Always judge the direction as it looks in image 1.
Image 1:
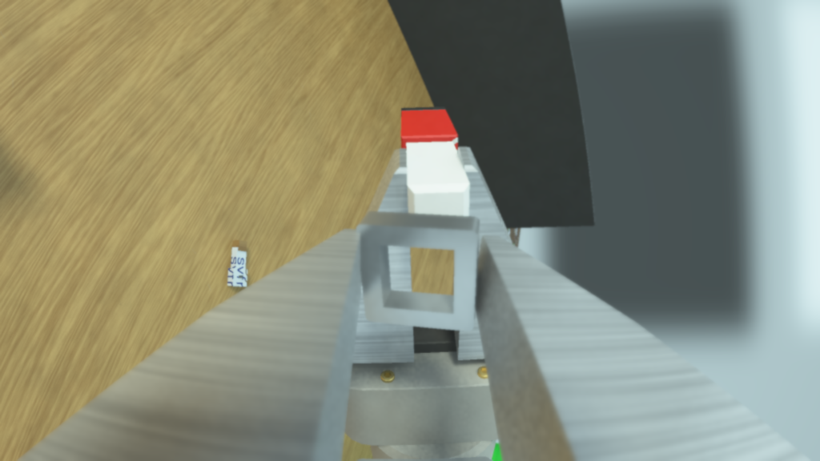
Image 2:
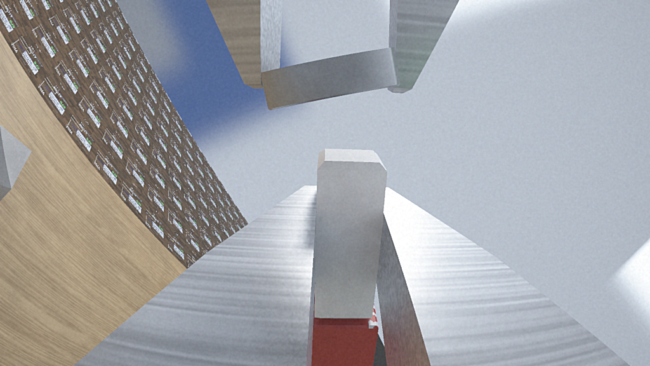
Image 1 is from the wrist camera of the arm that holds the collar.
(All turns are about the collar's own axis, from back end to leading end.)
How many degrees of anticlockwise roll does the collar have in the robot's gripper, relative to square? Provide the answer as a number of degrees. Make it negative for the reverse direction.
5.6
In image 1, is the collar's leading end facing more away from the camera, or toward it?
Away
